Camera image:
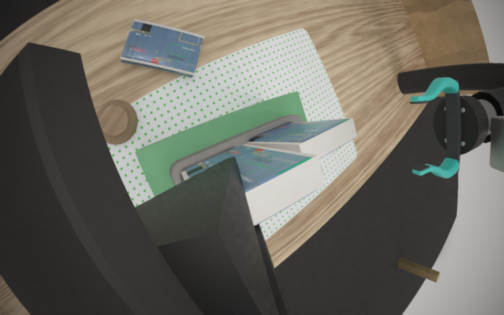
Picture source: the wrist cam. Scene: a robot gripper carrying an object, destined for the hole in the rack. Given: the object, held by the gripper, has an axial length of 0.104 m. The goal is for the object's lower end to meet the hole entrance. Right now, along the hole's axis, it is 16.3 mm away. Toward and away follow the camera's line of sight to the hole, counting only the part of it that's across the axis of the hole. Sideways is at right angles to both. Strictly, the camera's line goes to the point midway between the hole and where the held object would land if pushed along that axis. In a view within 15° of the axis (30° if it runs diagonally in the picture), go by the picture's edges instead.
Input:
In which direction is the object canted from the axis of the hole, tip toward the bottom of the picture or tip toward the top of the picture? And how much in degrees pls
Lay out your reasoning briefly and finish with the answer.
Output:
Tip at (217, 166)
50 mm back along its center line: (234, 176)
If it were straight, that would be at (239, 173)
The difference has a component of 4.3 px toward the bottom of the picture
At about 1.48 px/mm, that's 4.3 / 1.48 = 2.9 mm
Its rear end leans asin(2.9 / 50) = 3° that way, so its tip points toward the top of the picture
So: up, 3°
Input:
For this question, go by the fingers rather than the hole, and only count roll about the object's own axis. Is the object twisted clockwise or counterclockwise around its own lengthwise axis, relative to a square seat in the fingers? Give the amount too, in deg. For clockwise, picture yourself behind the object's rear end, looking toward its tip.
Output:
counterclockwise, 1°
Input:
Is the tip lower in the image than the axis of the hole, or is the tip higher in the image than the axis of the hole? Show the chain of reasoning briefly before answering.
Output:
Tip at (217, 166), hole at (212, 167)
Gap along the axis ≈ 16.3 mm
Pushed straight in, it lands at (212, 164)
Its miss has a component of 2.6 px toward the top of the picture
Scale that way ≈ 1.05 px/mm
Offset = 2.6 / 1.05 = 2.5 mm
So: higher
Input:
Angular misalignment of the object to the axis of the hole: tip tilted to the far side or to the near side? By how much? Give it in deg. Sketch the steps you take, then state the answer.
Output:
Tip at (217, 166)
50 mm back along its center line: (234, 176)
If it were straight, that would be at (239, 173)
The difference has a component of 3.6 px to the near side
At about 1.36 px/mm, that's 3.6 / 1.36 = 2.6 mm
Its rear end leans asin(2.6 / 50) = 3° that way, so its tip points to the far side
So: far side, 3°
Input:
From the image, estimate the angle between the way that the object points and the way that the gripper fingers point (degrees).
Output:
22°
